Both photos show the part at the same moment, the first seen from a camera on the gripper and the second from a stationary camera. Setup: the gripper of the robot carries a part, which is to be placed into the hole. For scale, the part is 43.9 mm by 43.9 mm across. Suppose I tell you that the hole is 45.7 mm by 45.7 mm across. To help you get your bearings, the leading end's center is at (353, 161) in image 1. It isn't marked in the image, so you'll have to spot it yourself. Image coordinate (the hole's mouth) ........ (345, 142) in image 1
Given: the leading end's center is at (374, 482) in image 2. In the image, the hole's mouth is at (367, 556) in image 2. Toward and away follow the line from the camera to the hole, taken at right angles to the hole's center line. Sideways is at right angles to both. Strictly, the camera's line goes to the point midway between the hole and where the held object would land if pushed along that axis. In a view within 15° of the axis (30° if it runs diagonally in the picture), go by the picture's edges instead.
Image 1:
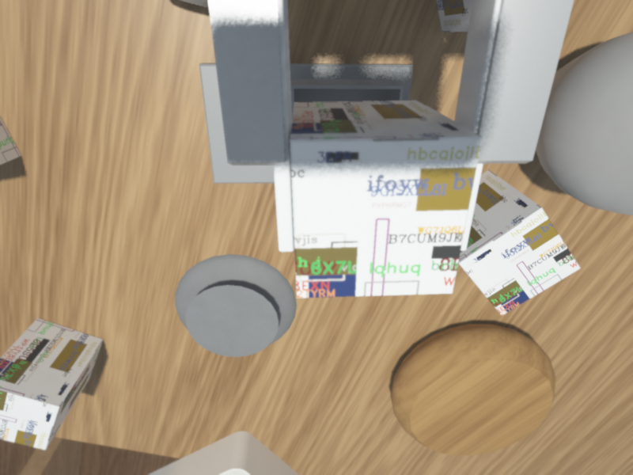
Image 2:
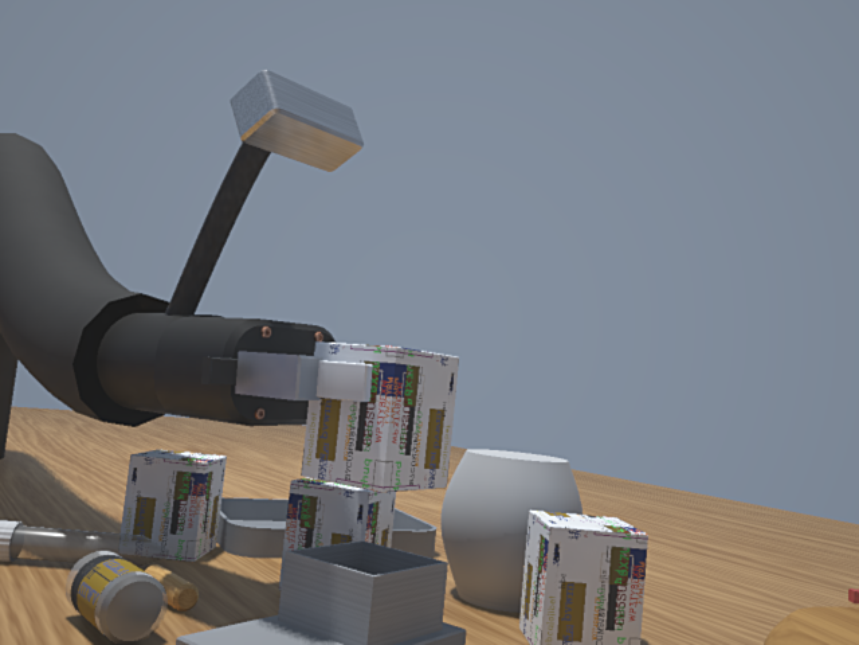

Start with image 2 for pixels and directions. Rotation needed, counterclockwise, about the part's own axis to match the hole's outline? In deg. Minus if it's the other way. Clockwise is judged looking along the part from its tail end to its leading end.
-1
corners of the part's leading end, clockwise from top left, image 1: (294, 102), (416, 100), (404, 212), (298, 214)
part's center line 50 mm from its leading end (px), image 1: (376, 215)
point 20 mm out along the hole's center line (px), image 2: (372, 508)
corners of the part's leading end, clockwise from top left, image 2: (300, 476), (368, 473), (446, 488), (382, 492)
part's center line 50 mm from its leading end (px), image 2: (386, 364)
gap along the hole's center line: 30.7 mm
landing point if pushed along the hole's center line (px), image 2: (367, 556)
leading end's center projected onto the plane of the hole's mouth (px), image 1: (345, 141)
